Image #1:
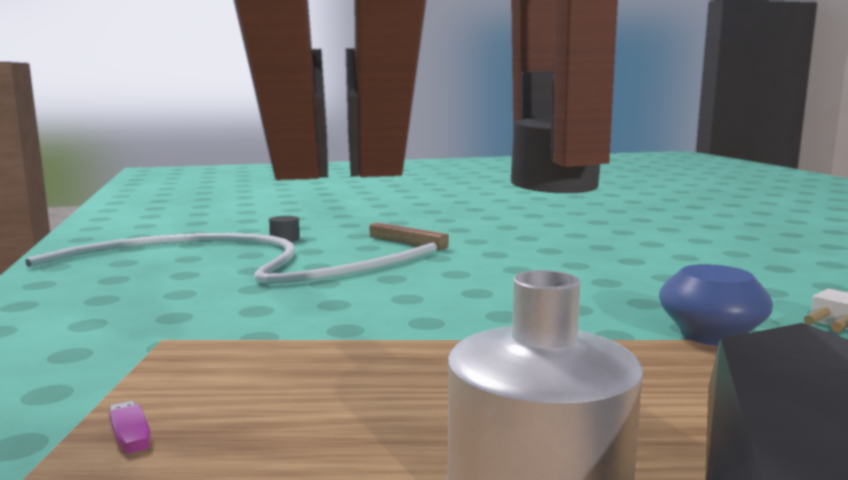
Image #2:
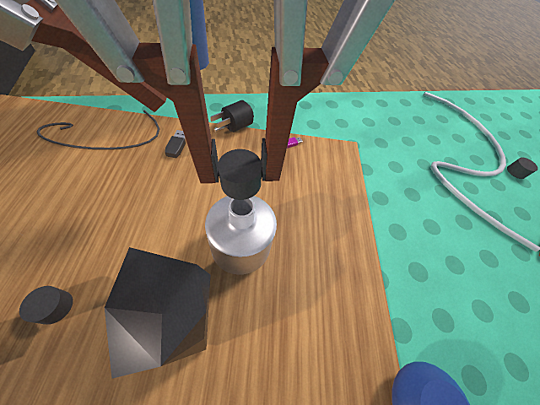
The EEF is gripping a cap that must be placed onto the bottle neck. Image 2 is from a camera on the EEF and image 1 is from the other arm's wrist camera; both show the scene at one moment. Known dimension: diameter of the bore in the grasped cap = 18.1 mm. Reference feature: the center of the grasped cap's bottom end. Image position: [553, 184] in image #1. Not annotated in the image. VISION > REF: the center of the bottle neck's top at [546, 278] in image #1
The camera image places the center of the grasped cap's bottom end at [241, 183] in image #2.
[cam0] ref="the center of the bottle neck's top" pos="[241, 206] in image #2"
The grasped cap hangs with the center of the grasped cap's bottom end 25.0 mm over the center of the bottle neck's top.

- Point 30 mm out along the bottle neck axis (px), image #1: [551, 164]
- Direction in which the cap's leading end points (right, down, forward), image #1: [-0.02, 0.96, 0.28]
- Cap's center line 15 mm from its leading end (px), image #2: [239, 165]
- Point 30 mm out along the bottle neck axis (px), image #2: [242, 176]
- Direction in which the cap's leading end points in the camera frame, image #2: [-0.06, 0.52, 0.85]
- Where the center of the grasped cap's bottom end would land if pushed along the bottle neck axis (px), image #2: [240, 206]
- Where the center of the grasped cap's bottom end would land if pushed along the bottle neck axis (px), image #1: [550, 279]
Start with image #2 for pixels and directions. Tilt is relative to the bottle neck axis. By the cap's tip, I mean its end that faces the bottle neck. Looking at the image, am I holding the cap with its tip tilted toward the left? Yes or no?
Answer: No
